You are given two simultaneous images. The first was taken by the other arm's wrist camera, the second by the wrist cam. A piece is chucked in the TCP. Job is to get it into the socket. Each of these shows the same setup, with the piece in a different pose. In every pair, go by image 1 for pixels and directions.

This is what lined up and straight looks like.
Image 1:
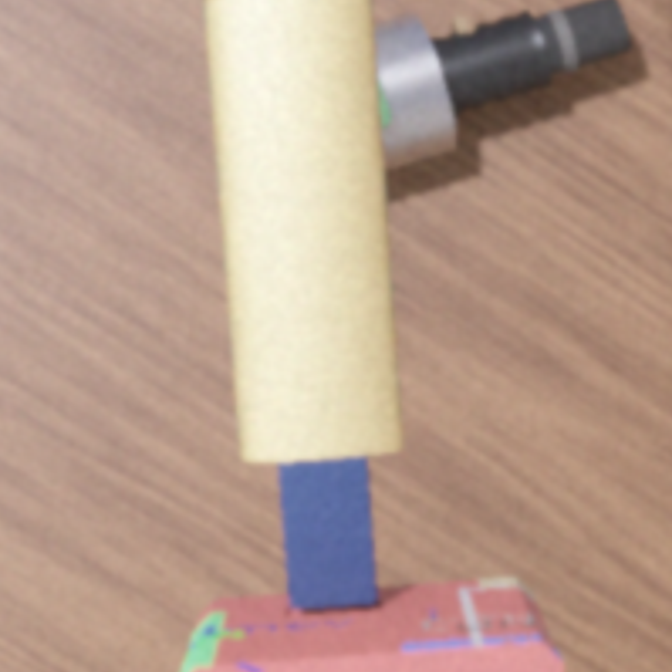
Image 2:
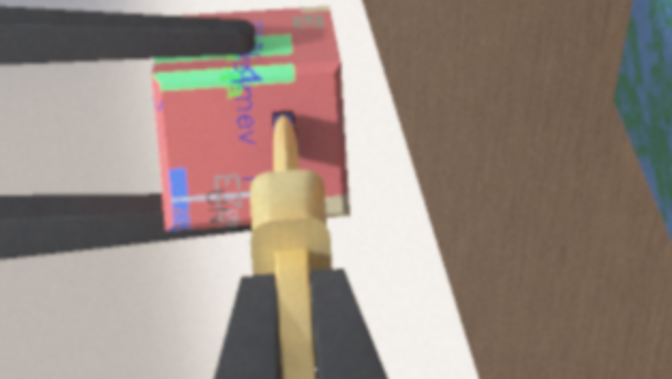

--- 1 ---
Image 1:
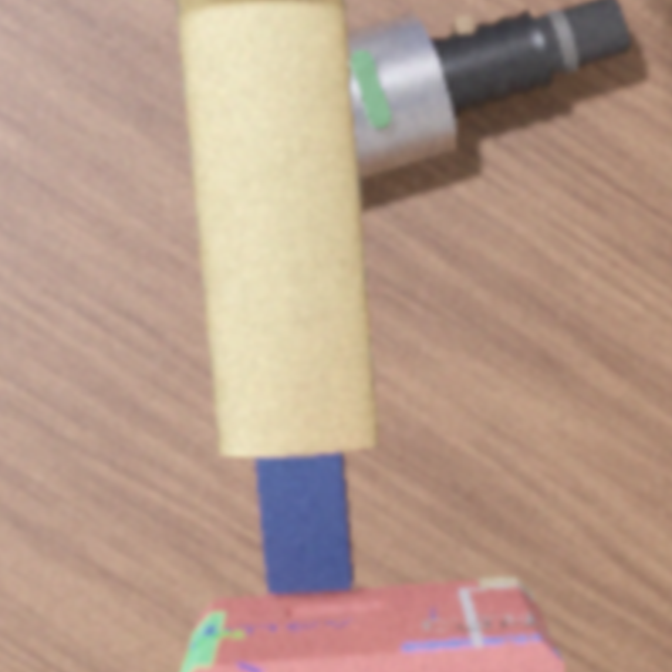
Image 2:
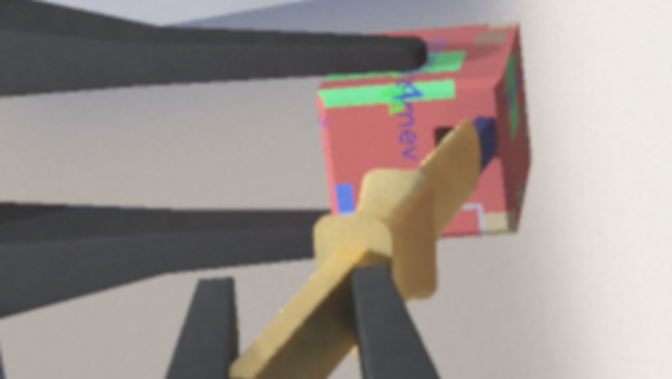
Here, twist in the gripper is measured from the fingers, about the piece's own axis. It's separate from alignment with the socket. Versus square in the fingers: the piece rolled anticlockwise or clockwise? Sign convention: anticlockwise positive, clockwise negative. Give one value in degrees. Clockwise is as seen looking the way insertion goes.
0

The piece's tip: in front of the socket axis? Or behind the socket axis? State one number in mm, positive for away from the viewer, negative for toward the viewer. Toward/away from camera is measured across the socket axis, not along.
5.8

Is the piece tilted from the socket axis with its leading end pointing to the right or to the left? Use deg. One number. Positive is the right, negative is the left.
0

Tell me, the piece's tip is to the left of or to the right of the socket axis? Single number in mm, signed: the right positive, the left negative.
-1.4

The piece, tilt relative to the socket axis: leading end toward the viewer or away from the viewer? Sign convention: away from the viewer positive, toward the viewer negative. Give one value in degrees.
9
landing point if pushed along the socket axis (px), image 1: (311, 595)
